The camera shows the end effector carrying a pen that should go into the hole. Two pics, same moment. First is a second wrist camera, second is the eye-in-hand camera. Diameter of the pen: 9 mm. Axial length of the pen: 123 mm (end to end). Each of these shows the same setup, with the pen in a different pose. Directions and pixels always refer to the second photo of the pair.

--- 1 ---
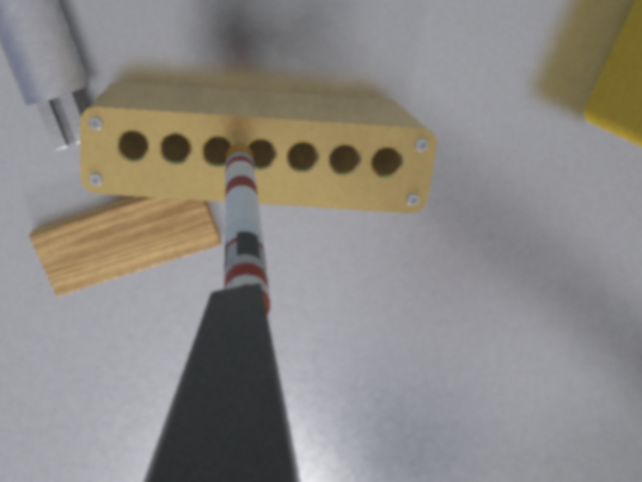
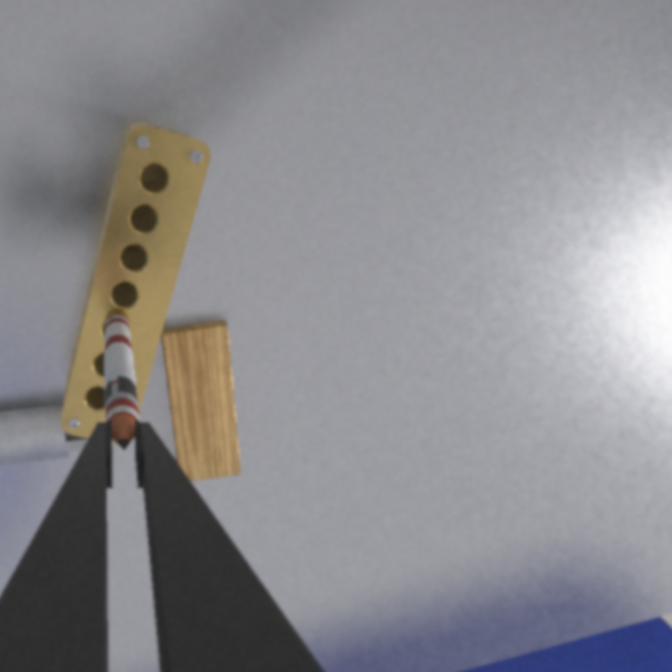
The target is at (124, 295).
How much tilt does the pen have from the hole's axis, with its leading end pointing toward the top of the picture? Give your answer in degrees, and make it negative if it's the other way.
0
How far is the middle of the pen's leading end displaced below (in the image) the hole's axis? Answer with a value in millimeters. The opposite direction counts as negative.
6.9
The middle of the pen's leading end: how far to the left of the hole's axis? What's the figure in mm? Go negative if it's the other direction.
3.0

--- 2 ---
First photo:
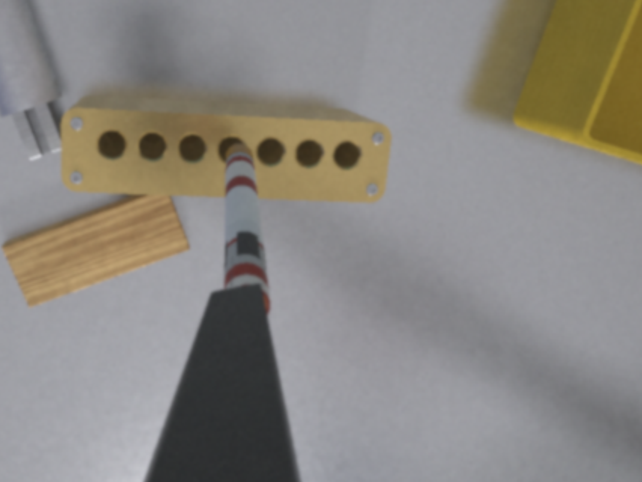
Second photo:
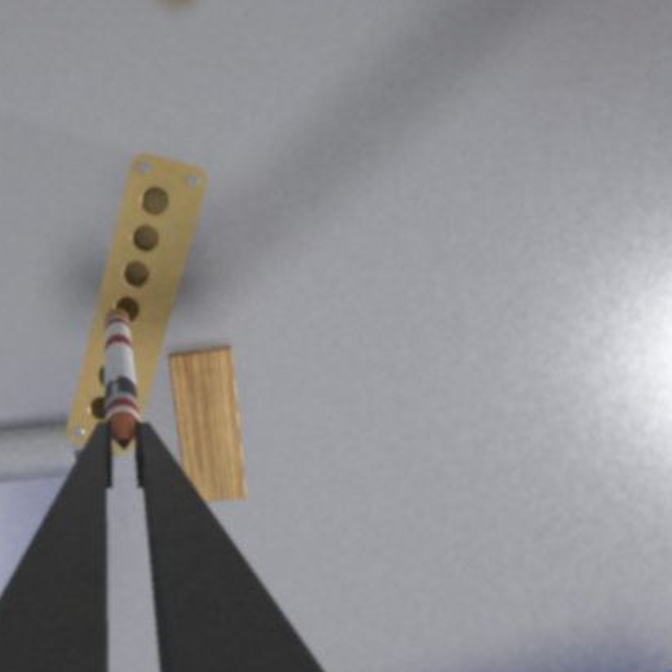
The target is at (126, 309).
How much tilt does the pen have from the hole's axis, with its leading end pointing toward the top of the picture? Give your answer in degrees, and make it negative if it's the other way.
7
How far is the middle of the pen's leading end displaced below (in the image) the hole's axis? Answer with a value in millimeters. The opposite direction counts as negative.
0.1
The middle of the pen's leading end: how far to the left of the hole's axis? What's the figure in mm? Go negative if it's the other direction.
2.5

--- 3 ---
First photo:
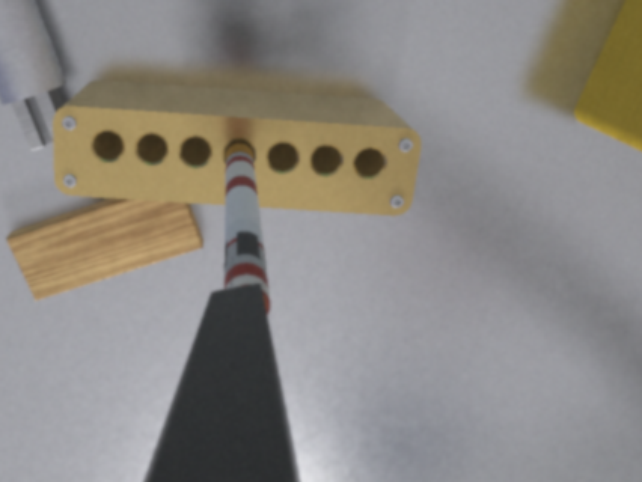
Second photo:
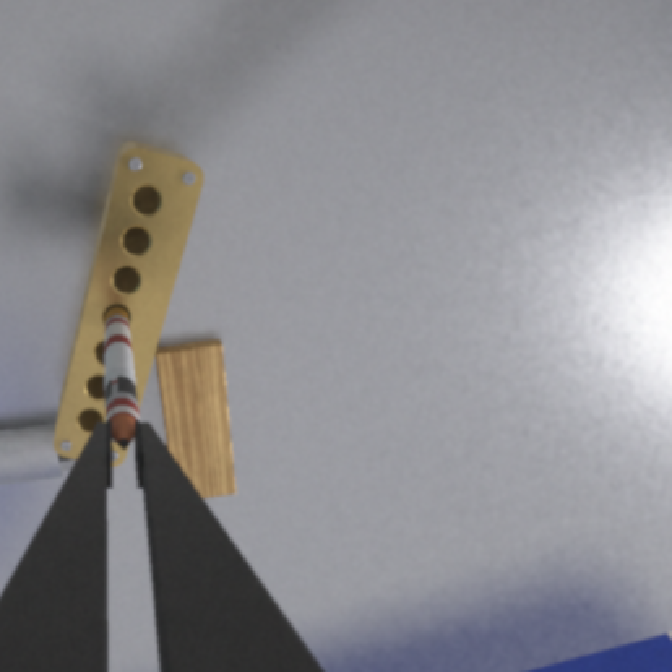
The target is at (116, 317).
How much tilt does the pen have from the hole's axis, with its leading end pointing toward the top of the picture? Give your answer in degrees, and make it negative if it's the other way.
0
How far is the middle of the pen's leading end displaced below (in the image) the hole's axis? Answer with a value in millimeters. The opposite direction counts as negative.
0.0
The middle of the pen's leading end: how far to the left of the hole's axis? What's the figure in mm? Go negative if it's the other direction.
0.0

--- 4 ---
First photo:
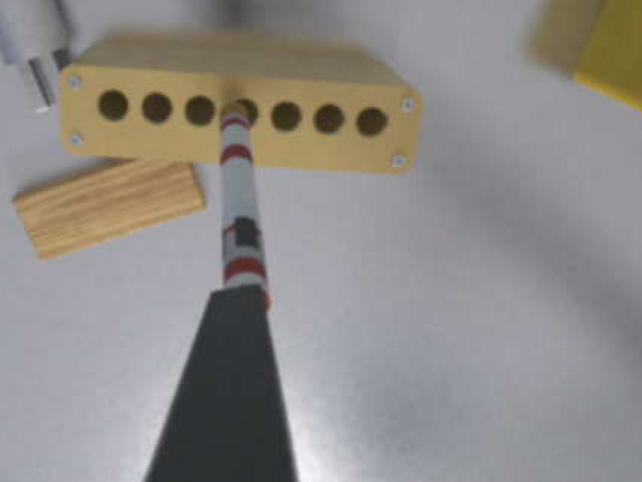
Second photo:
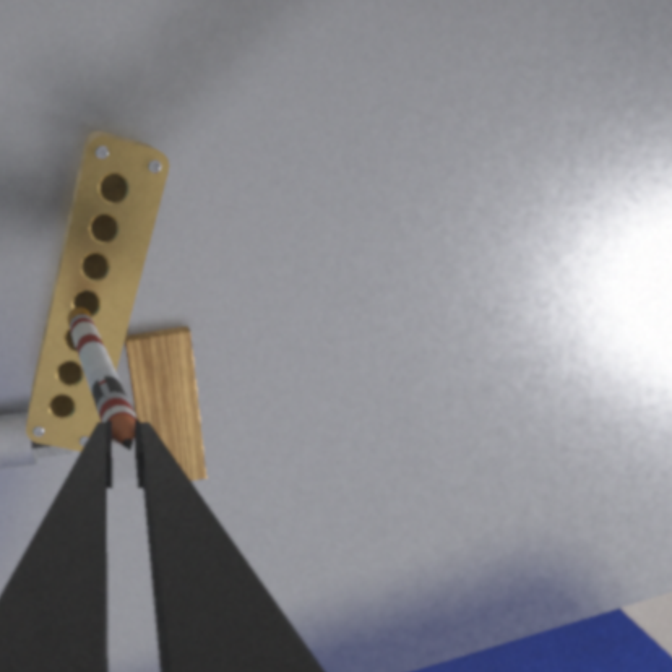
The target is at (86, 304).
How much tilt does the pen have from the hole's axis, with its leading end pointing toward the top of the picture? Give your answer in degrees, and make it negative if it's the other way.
0
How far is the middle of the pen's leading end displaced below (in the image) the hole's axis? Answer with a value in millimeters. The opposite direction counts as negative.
3.0
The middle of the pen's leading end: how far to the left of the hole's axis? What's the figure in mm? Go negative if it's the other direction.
3.0

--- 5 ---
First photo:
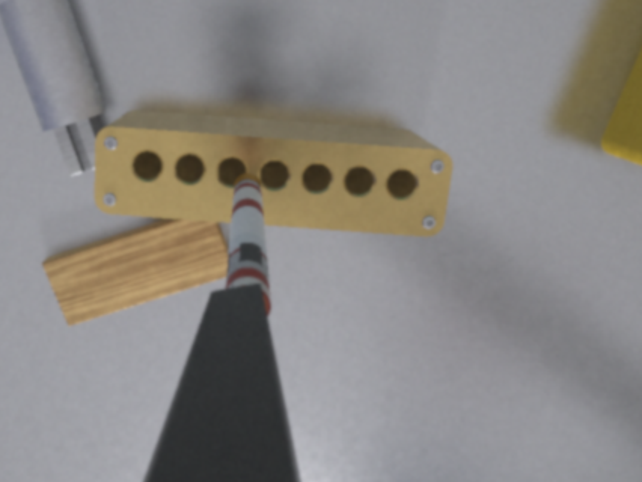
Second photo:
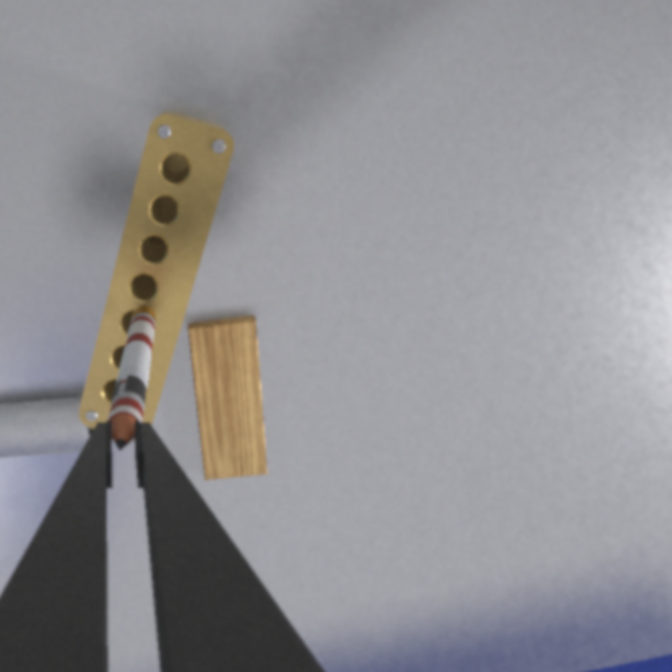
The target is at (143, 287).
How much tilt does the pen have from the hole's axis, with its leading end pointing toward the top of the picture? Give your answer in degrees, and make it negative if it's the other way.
0
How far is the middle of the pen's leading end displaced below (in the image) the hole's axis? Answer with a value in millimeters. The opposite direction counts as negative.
9.5
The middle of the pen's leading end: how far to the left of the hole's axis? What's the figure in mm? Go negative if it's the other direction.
-0.9
